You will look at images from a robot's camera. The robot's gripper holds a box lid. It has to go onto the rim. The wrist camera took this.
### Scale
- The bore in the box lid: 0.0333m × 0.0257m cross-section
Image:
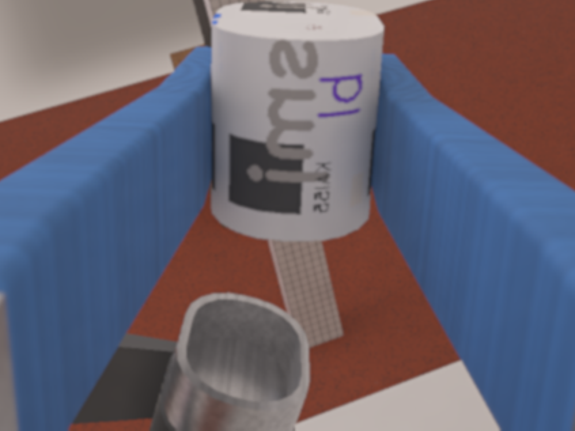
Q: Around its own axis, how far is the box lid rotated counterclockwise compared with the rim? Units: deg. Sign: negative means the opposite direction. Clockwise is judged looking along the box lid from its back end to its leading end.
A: 0.0

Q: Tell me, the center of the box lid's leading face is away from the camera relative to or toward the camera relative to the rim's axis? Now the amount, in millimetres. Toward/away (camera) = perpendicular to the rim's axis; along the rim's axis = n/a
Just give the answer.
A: Away, 10.6 mm

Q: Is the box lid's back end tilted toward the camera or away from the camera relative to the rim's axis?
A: Toward

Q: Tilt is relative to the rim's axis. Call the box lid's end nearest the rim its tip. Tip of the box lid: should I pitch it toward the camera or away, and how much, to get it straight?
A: Toward, 2.4°

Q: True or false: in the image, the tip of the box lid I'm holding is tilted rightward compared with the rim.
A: True

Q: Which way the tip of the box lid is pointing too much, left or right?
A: It points too much to the right.

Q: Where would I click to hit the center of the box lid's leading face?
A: (290, 195)

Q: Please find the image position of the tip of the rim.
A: (245, 345)

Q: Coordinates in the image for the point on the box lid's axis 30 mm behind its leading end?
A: (297, 35)

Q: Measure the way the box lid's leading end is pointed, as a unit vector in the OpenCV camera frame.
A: [-0.04, 0.95, 0.30]

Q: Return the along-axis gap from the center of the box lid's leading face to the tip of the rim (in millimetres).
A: 25.9 mm

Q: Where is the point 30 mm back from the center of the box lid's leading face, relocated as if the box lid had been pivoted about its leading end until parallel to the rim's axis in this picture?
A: (339, 42)

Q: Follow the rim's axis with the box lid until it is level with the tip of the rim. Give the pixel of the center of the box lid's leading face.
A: (252, 312)

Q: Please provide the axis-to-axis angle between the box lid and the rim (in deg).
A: 14.4 deg
